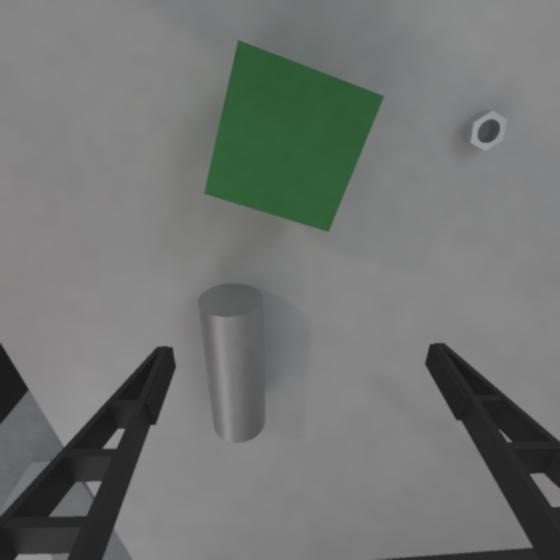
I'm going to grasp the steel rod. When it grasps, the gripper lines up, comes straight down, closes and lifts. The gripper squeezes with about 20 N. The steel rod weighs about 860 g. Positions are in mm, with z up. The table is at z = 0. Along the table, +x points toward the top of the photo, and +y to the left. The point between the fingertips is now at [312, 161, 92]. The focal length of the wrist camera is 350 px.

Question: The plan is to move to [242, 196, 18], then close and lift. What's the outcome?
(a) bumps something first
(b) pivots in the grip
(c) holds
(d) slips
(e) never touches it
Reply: c

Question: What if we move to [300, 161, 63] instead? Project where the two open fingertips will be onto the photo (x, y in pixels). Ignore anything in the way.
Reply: [194, 335] and [397, 333]

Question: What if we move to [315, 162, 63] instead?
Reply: [188, 308] and [401, 306]

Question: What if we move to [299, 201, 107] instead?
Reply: [53, 416] and [322, 412]

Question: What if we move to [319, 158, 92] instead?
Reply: [179, 341] and [437, 338]
